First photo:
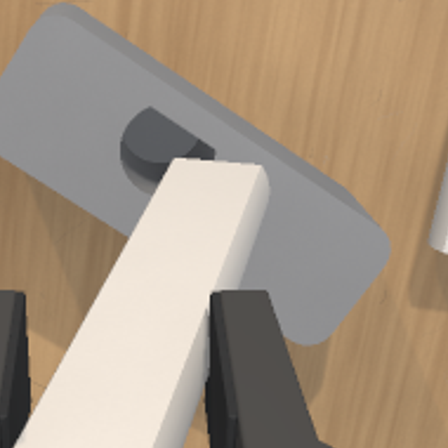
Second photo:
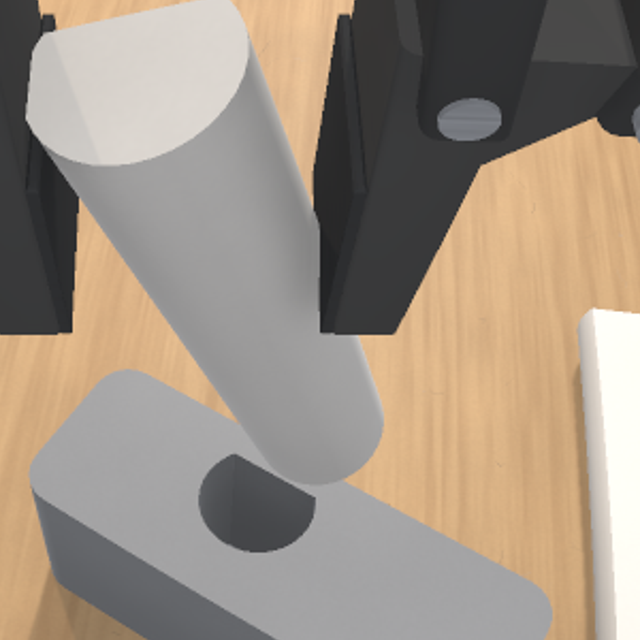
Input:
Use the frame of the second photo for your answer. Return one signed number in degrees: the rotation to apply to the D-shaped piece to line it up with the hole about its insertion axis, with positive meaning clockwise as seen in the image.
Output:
33.3

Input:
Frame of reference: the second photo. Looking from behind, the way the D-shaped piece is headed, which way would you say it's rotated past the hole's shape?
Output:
Counterclockwise.

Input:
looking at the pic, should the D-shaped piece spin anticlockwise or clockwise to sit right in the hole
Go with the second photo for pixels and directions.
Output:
clockwise

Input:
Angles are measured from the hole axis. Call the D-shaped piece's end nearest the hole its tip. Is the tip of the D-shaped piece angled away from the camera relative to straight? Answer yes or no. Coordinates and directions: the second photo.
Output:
yes

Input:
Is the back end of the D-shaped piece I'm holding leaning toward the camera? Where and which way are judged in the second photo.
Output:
Yes.

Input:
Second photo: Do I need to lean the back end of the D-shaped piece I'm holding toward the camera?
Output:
No.

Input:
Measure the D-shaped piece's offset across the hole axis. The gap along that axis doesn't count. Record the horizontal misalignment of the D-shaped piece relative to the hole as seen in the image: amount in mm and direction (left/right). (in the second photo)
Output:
8.1 mm right

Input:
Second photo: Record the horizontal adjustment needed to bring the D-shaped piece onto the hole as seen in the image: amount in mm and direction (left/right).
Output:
8.1 mm left

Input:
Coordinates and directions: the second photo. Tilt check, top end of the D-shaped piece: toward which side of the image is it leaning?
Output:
Left
